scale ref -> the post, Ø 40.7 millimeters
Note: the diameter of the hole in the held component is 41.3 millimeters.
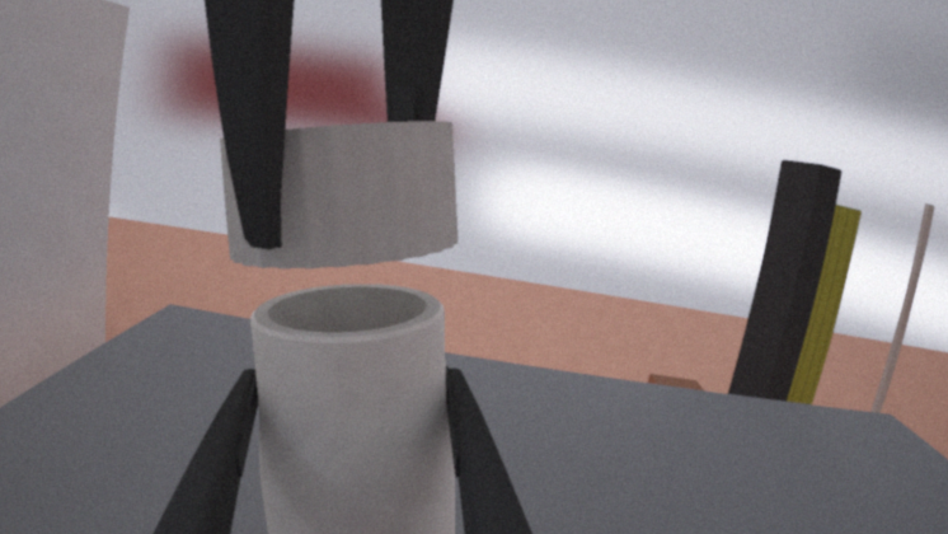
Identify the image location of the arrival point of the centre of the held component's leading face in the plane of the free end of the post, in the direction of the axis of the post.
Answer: (347, 307)
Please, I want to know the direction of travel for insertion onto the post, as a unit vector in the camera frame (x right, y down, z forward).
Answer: [0.02, 0.97, 0.25]
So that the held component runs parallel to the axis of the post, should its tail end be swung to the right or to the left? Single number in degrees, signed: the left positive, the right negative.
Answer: -1
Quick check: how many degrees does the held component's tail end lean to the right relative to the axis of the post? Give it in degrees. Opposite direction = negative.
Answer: -1
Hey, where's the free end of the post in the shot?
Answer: (346, 307)
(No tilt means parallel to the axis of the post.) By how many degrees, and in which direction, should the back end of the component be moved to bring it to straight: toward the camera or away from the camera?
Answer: 3°, toward the camera
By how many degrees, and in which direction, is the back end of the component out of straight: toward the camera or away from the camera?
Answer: 3°, away from the camera
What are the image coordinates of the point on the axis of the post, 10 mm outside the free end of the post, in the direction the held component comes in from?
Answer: (344, 260)
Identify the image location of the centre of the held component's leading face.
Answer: (344, 247)
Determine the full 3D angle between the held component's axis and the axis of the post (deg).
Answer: 3°
